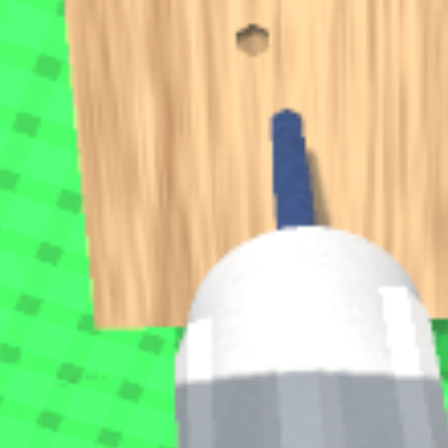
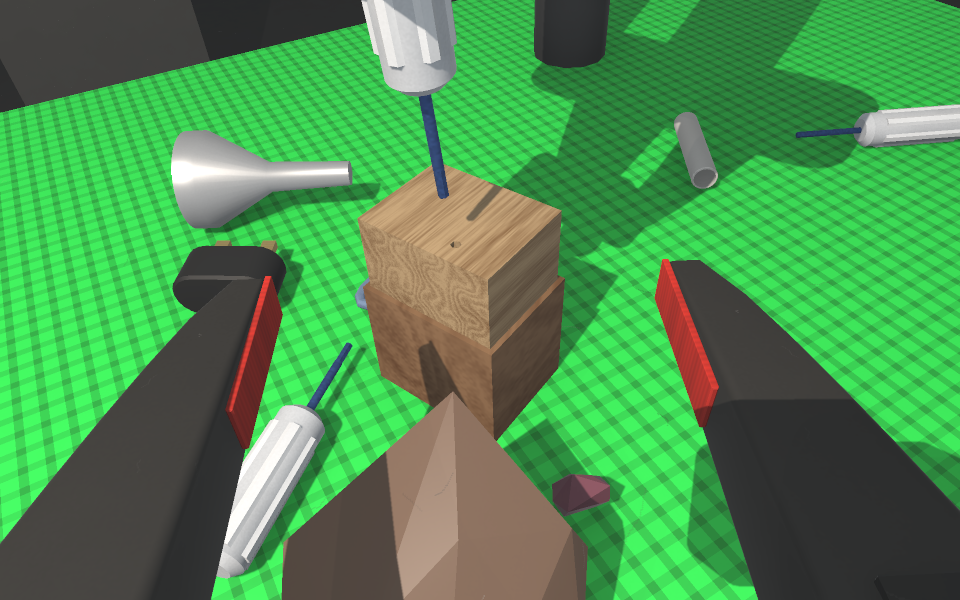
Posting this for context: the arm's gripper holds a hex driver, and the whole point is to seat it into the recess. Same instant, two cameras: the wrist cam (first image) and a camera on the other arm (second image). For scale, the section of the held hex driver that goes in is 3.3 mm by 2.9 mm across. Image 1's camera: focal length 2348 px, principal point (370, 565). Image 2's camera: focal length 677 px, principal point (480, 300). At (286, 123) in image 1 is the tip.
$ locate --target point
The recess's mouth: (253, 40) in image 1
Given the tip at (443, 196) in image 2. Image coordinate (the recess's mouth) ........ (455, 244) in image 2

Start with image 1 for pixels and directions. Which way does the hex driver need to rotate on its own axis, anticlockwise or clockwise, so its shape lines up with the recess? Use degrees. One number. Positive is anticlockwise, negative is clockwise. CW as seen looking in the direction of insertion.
-1
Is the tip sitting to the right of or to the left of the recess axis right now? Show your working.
Tip at (286, 123), recess at (253, 40)
Gap along the axis ≈ 17.4 mm
Pushed straight in, it lands at (282, 34)
Its miss has a component of 29.5 px to the right
Scale that way ≈ 10.41 px/mm
Offset = 29.5 / 10.41 = 2.8 mm
Answer: Right
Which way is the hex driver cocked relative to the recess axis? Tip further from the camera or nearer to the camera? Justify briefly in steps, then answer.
If it were straight, the hex driver would be seen about 30° from end-on
It's seen about 24° from end-on
Its rear end leans 30 - 24 = 6° nearer to the camera, so its tip points further from the camera
Answer: Further
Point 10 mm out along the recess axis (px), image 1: (254, 90)
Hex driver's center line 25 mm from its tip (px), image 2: (429, 122)
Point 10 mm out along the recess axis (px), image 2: (453, 218)
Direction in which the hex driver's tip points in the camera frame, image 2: [0.11, 0.67, 0.74]
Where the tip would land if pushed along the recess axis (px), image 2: (447, 242)
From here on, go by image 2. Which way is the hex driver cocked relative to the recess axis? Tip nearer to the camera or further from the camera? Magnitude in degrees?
Further, 3 degrees
